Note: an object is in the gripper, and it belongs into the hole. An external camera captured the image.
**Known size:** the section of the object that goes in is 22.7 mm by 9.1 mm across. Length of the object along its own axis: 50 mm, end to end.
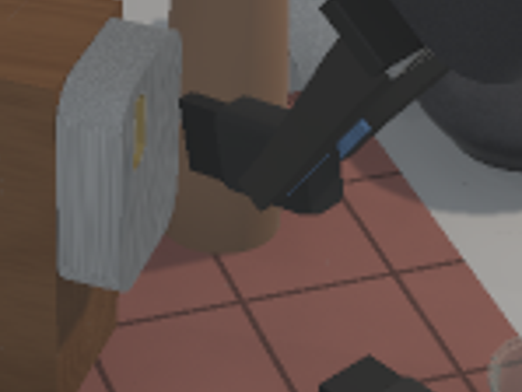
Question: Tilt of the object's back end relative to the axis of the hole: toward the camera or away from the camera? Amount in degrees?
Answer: Toward, 29°

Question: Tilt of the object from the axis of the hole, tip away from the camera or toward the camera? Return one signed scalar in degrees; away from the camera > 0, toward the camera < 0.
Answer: 29

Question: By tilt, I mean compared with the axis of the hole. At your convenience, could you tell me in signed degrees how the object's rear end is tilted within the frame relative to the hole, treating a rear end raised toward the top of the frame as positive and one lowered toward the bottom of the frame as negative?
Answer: -5°

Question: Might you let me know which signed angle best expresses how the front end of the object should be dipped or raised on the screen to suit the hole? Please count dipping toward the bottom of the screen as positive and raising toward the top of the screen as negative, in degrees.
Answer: +5°

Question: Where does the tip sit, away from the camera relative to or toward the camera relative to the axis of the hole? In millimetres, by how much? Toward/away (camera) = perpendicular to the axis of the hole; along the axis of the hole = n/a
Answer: Unclear from this view: somewhere between 2.0 mm away and 17.0 mm away. I'd look again from closer, or from another side.

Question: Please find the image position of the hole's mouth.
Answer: (139, 129)

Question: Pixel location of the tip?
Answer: (194, 128)

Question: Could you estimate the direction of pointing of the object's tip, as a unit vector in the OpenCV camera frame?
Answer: [-0.69, -0.29, 0.67]

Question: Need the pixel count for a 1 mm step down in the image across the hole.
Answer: 3.5

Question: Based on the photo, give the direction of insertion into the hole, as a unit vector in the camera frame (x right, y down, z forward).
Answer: [-0.95, -0.22, 0.23]

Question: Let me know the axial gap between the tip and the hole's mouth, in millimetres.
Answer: 14.1 mm

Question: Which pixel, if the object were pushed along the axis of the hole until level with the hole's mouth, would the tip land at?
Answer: (148, 118)

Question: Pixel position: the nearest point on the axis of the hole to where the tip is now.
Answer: (187, 139)

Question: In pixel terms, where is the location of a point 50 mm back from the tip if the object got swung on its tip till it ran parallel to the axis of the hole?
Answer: (364, 164)
